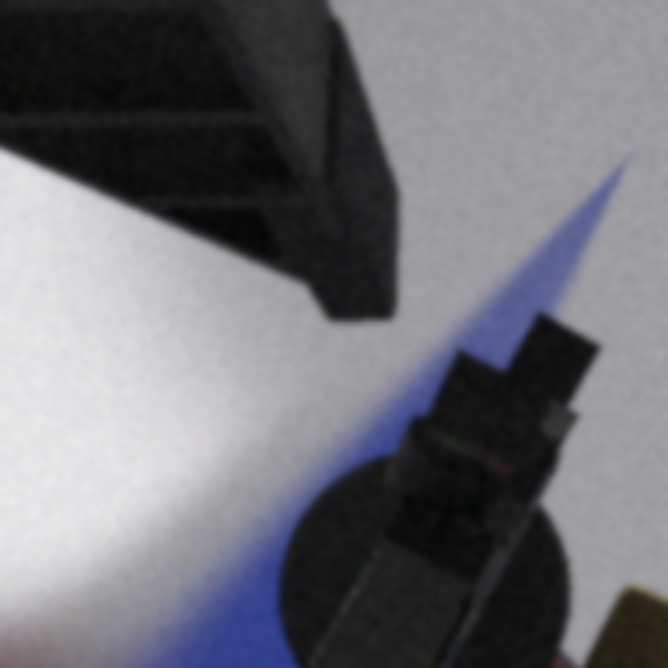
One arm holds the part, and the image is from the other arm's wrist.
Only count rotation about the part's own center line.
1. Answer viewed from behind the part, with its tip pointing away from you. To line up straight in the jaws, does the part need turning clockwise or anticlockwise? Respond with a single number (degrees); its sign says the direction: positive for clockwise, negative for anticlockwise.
-4.5
